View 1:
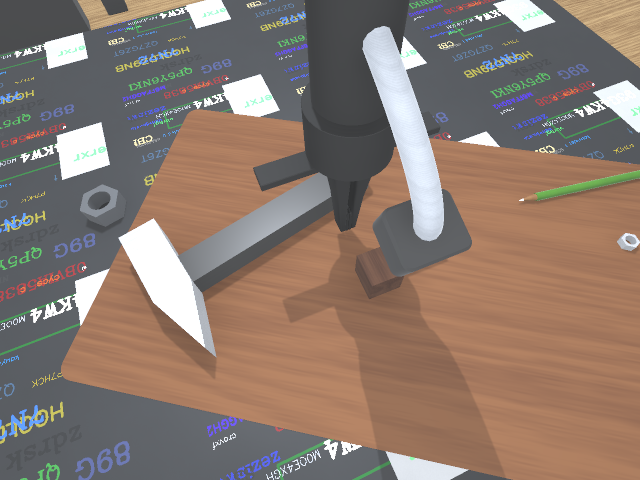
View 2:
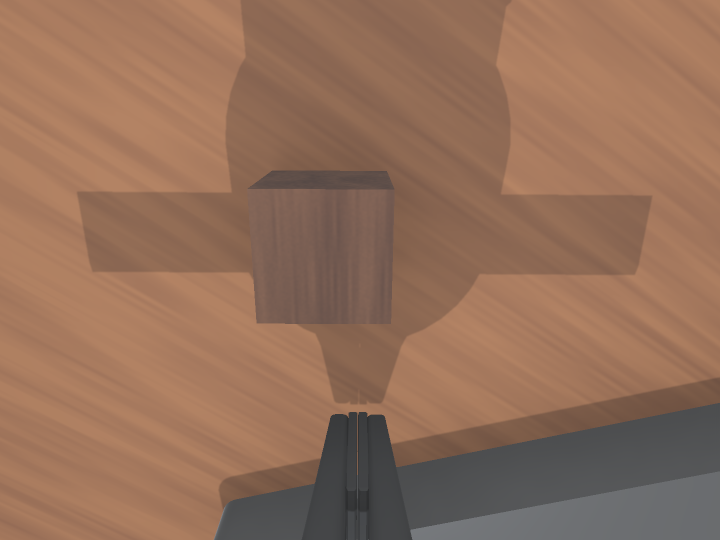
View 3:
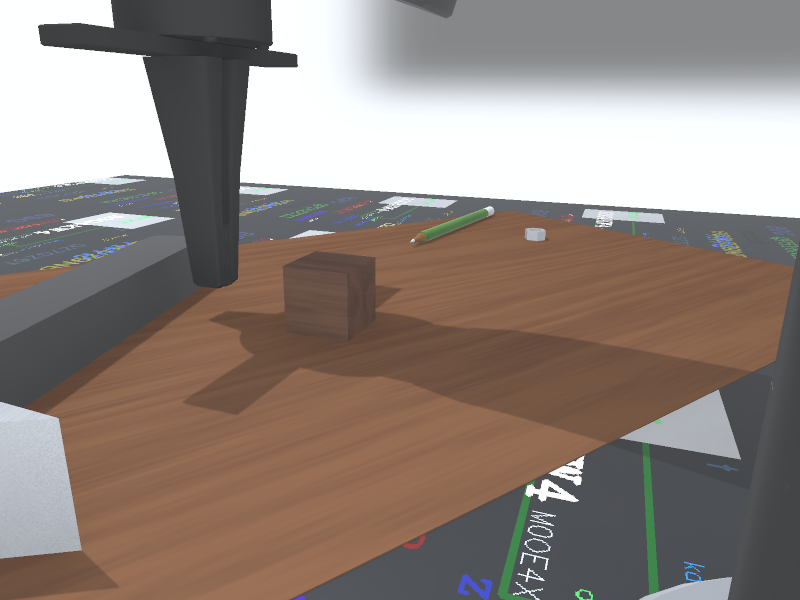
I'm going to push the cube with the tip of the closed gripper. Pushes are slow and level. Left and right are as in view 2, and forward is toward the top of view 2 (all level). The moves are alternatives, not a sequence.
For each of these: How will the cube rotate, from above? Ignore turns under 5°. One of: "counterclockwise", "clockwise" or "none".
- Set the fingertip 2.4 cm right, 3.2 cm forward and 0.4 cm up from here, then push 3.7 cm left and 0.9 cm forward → clockwise
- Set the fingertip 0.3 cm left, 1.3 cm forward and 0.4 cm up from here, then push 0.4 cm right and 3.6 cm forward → counterclockwise
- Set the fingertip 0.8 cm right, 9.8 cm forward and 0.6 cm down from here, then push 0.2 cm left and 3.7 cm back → clockwise
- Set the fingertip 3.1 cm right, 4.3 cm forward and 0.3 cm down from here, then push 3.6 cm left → clockwise
